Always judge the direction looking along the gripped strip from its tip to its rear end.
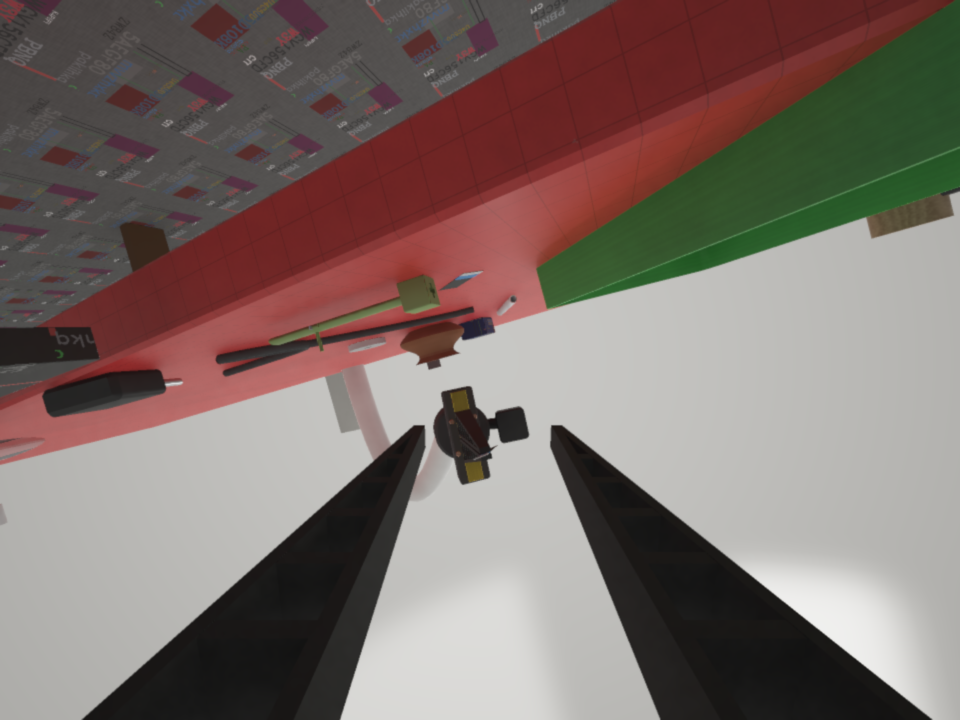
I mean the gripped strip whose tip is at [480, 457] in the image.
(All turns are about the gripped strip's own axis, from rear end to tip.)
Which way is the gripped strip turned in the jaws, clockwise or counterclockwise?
counterclockwise
